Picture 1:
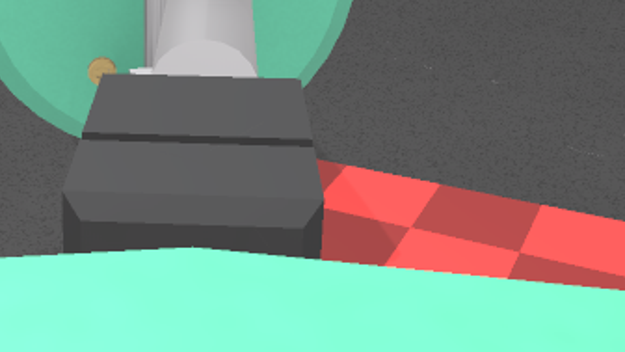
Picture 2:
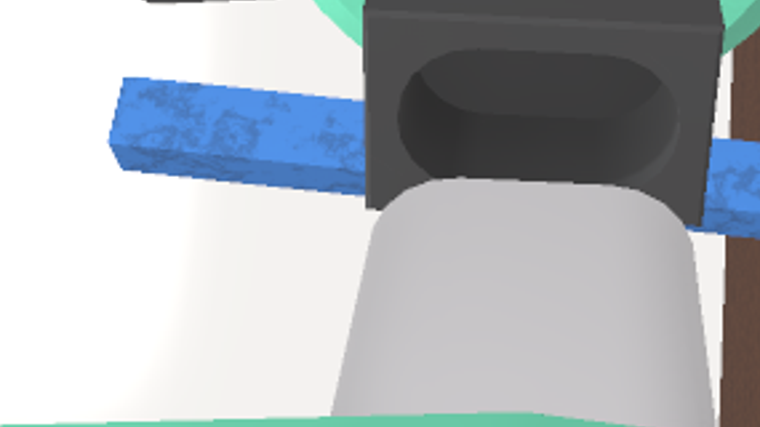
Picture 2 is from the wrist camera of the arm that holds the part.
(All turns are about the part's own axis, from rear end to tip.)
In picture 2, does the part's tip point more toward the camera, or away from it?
away
